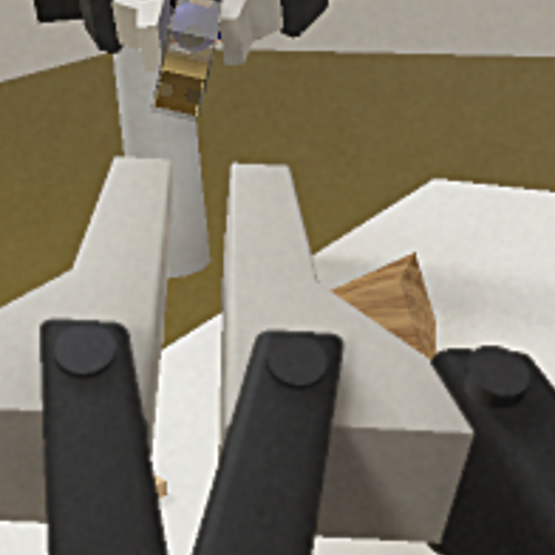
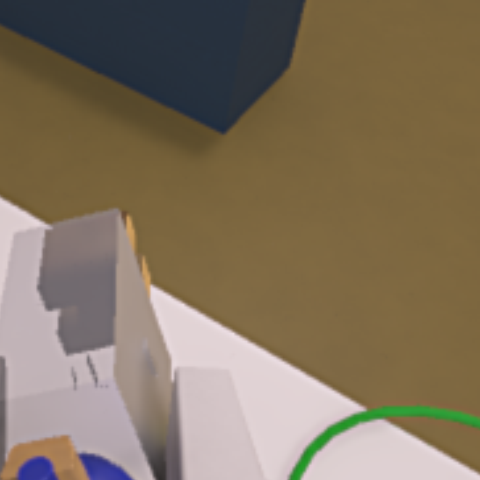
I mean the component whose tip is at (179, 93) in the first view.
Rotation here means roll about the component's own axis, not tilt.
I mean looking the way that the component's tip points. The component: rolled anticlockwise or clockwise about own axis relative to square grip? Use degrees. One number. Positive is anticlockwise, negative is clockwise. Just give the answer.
20
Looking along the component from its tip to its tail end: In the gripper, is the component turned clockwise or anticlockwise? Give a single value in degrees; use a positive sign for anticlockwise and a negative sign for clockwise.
-20
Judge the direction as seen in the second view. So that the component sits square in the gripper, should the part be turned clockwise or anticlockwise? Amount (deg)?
clockwise, 20 degrees
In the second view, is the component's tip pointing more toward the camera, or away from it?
away
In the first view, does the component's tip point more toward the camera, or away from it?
toward
